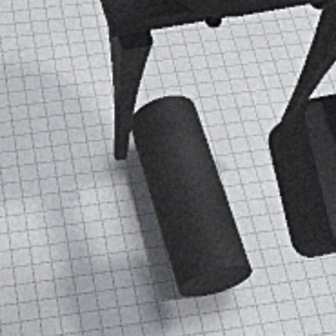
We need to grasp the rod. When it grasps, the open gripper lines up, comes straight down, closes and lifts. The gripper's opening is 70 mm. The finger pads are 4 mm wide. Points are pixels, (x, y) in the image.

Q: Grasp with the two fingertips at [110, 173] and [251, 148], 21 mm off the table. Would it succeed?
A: Yes.
